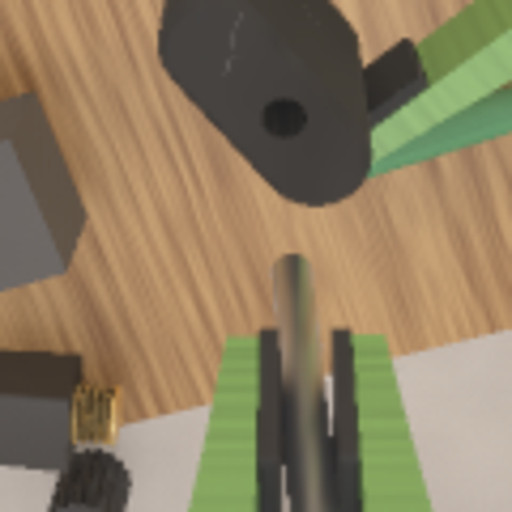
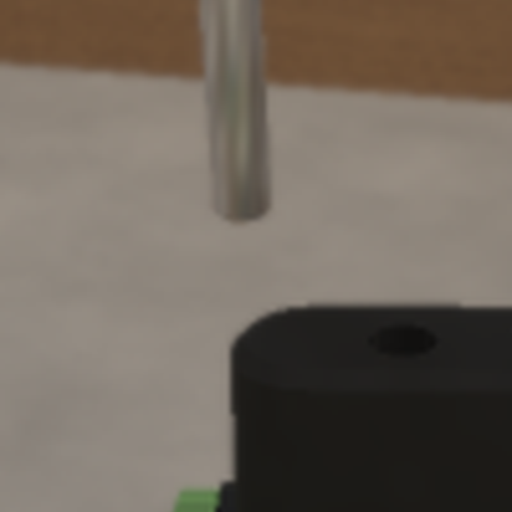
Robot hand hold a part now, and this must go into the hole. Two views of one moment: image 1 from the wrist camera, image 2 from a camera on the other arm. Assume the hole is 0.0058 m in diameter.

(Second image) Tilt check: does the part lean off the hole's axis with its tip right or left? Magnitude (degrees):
Right, 2 degrees

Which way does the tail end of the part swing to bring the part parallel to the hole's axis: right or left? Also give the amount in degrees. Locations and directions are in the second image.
Right, 2 degrees

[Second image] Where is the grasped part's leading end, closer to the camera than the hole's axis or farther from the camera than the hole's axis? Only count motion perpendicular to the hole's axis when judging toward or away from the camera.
Farther

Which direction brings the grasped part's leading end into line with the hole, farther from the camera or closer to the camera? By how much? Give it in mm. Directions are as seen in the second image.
Closer, 11 mm

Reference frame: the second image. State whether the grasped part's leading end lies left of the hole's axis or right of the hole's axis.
Left

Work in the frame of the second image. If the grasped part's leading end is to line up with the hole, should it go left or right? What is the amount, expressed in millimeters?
Right, 14 mm
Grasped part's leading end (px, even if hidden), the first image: (291, 268)
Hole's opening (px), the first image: (284, 118)
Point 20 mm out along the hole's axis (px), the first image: (284, 197)
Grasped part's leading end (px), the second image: (243, 212)
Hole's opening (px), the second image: (403, 340)
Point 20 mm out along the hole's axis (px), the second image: (402, 117)
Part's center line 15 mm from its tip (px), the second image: (233, 53)
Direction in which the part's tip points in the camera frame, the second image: [0.03, 0.94, 0.34]
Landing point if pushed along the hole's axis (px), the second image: (245, 288)
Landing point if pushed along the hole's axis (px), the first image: (291, 238)
